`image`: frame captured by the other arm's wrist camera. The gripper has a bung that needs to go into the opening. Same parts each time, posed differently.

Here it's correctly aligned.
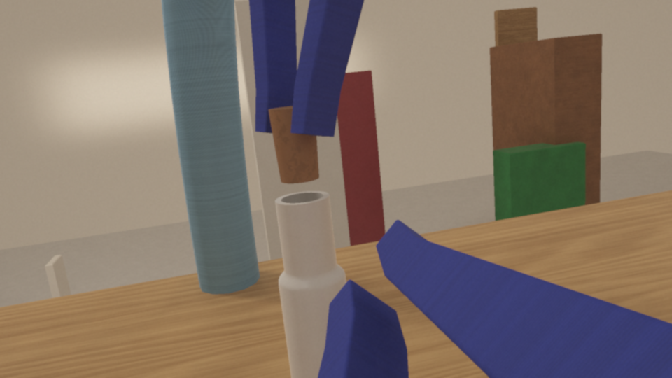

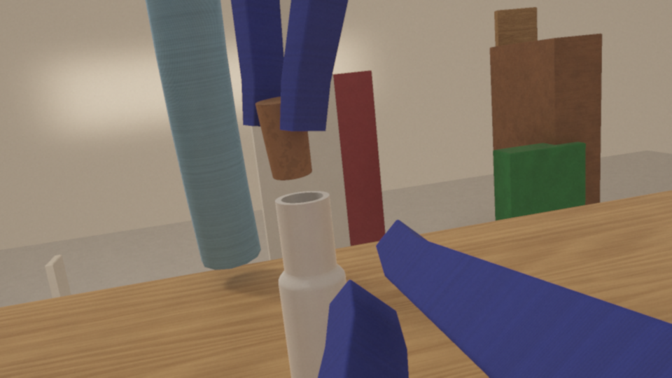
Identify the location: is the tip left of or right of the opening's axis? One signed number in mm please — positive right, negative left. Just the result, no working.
-3.0
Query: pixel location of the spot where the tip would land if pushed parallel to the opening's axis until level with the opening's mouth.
(296, 202)
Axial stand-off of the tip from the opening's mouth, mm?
12.5 mm

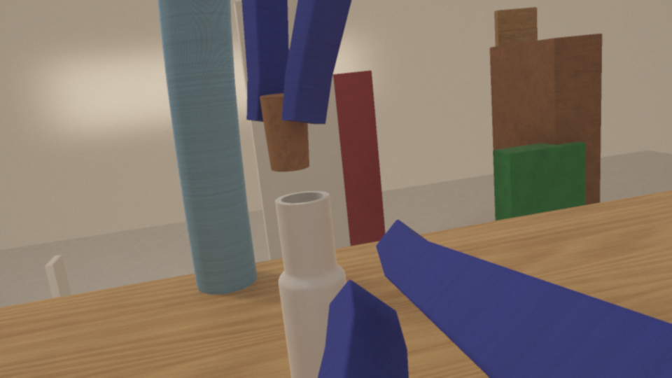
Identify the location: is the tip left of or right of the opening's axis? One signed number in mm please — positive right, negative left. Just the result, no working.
-3.7
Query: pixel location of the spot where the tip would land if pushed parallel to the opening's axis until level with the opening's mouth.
(294, 198)
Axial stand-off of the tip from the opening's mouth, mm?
14.0 mm

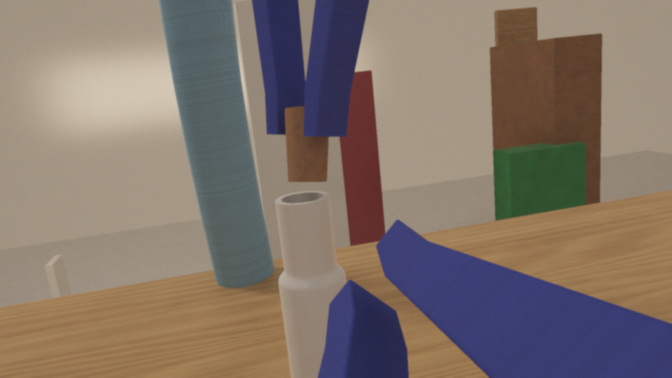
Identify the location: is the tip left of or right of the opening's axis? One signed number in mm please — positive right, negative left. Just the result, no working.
3.1
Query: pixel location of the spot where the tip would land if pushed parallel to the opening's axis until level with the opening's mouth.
(309, 197)
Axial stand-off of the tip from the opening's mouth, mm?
7.2 mm

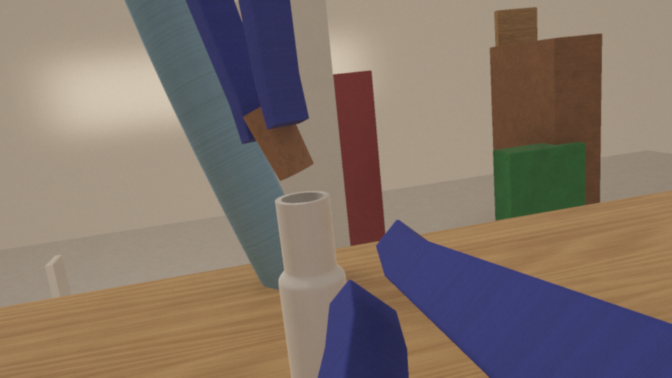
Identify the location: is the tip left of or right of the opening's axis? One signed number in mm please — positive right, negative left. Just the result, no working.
-1.0
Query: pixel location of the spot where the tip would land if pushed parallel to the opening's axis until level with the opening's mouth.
(299, 197)
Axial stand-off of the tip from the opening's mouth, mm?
11.5 mm

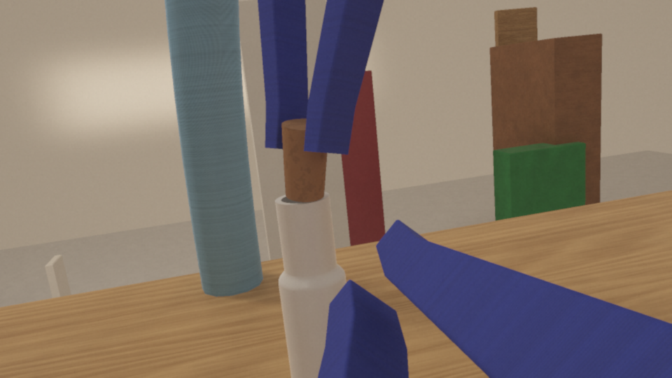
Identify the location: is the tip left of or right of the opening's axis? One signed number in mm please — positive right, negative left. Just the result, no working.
1.3
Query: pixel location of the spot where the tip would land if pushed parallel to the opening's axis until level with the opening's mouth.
(305, 198)
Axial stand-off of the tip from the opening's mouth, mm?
1.8 mm

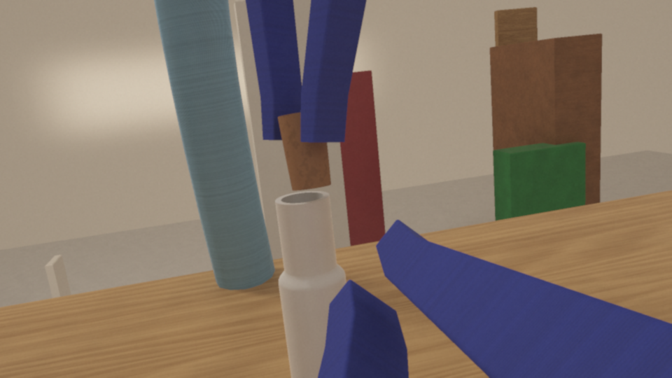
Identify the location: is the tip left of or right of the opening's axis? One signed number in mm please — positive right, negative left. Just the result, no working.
4.6
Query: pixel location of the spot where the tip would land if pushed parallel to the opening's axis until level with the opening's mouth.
(313, 199)
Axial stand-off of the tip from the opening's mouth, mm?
5.5 mm

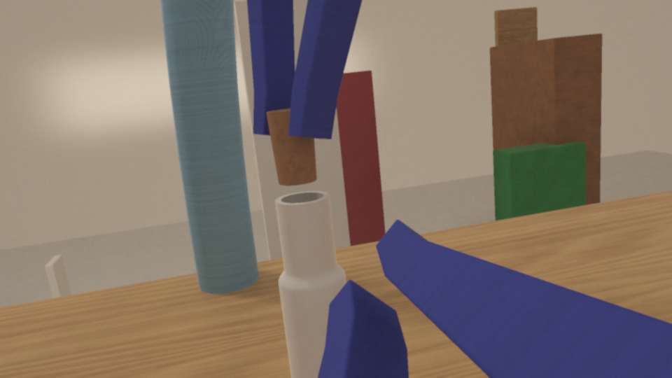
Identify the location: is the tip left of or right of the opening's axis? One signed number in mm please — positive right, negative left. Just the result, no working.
-1.1
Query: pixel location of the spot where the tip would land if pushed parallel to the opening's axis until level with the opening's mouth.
(299, 197)
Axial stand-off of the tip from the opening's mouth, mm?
7.3 mm
